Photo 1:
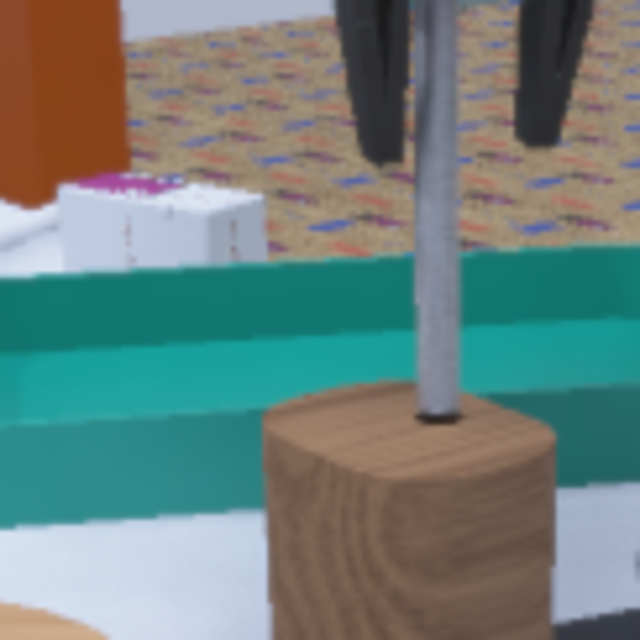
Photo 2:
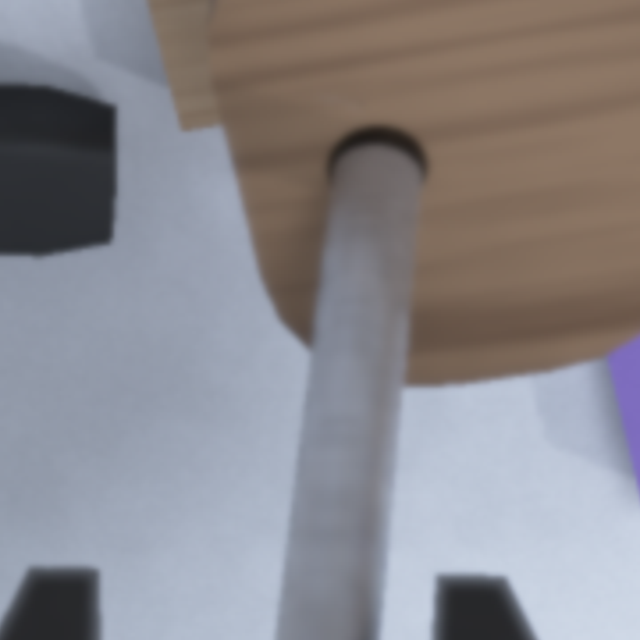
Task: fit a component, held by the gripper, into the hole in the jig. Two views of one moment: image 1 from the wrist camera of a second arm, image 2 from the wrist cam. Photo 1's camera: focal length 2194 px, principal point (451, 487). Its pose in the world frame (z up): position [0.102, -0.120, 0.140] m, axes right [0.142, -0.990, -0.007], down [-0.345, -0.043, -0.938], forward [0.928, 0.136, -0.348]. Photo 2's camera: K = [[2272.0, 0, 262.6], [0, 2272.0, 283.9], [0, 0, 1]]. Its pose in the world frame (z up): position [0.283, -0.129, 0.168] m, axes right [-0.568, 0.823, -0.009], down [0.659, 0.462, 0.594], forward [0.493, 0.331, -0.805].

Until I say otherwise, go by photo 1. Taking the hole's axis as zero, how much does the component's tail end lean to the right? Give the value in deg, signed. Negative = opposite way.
0
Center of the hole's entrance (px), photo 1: (439, 417)
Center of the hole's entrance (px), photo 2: (377, 167)
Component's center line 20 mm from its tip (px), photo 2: (347, 454)
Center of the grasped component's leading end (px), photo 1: (438, 411)
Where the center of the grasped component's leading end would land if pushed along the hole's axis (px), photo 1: (438, 417)
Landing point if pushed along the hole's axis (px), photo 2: (377, 170)
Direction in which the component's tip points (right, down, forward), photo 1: [0.01, 0.99, 0.13]
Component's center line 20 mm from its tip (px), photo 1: (437, 236)
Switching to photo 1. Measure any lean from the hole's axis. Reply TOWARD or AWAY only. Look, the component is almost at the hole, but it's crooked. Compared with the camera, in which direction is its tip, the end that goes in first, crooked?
TOWARD
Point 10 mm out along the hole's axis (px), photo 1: (438, 334)
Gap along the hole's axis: 0.7 mm
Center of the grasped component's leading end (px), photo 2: (377, 177)
